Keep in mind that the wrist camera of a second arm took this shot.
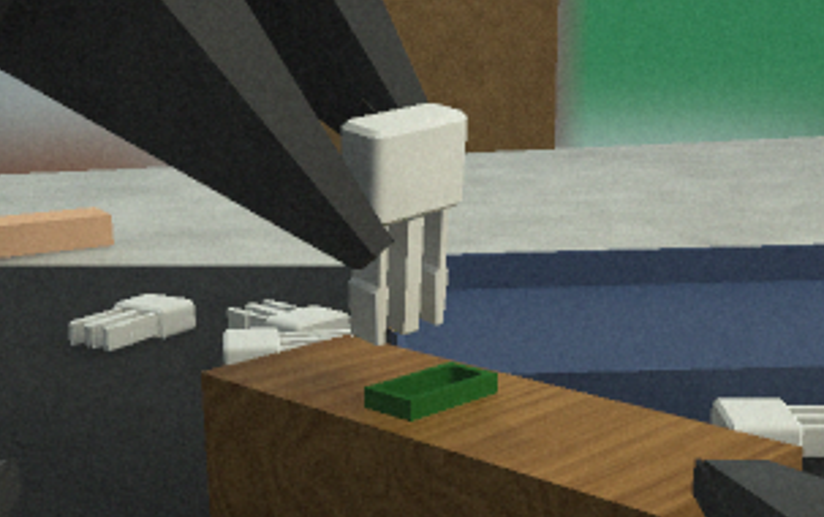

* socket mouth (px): (431, 380)
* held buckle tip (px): (397, 328)
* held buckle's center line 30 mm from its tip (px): (403, 164)
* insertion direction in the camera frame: [0.02, 0.95, 0.32]
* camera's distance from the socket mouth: 23.0 cm
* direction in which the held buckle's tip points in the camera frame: [-0.02, 0.88, 0.47]
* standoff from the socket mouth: 8 mm
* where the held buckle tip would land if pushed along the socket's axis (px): (398, 372)
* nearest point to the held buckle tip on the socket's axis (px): (431, 335)
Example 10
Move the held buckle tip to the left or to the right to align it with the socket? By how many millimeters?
right, 6 mm
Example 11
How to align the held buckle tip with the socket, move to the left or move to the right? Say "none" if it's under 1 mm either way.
right
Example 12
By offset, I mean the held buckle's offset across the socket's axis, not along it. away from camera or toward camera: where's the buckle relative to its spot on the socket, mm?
away from camera, 5 mm
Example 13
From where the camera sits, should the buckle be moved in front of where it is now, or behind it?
in front
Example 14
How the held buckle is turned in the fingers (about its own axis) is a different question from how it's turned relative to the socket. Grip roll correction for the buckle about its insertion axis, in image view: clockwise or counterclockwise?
counterclockwise
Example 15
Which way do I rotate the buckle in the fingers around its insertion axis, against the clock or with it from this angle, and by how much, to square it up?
Against the clock, 23°
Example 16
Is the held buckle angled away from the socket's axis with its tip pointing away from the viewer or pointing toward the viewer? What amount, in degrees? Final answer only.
away, 9 degrees
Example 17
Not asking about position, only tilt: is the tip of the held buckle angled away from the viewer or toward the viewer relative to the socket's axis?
away
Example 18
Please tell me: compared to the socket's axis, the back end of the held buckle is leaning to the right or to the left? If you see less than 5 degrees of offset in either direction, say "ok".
ok
